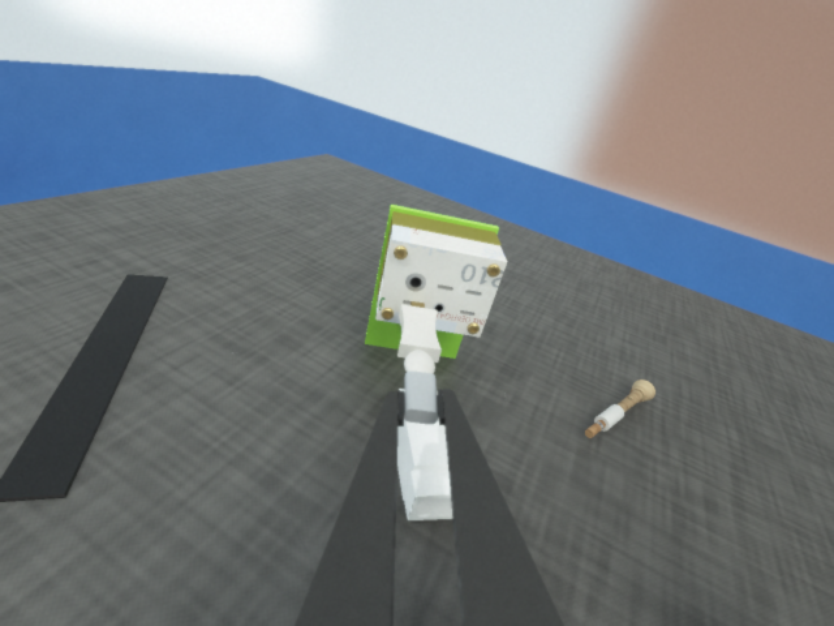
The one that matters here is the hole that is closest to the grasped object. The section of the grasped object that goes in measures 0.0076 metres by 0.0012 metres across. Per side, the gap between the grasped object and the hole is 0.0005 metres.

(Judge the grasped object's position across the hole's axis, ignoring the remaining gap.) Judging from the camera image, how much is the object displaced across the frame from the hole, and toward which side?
3.6 mm toward the right
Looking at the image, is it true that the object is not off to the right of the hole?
No
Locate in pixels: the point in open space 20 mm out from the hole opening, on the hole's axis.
[410, 324]
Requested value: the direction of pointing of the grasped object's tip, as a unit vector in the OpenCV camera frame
[-0.01, -0.53, 0.85]
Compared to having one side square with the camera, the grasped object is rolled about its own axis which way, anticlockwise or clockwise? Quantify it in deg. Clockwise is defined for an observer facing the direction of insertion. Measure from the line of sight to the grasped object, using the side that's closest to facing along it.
clockwise, 13°
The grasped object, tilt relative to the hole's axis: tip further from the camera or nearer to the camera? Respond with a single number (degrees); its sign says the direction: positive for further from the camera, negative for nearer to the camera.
0
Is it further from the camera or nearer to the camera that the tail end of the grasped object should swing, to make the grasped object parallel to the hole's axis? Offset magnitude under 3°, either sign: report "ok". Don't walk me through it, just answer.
ok
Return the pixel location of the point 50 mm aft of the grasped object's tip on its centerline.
[419, 364]
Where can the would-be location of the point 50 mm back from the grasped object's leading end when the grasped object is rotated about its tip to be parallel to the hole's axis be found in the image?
[420, 364]
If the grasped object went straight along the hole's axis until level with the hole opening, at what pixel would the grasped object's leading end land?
[417, 302]
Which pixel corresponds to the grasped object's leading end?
[417, 302]
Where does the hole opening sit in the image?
[410, 303]
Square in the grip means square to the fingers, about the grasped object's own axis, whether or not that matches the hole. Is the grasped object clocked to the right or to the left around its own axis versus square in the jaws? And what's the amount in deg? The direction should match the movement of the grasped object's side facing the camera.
right, 13°
